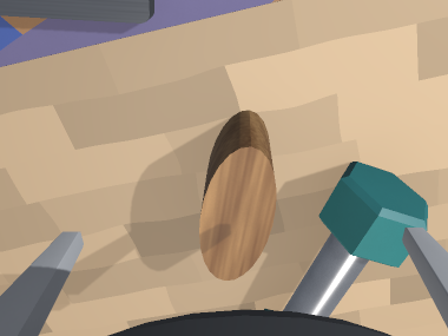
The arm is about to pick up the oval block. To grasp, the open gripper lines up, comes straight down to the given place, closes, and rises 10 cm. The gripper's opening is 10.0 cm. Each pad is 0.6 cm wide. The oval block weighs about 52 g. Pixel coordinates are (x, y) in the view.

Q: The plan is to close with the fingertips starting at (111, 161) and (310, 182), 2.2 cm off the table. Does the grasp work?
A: Yes.
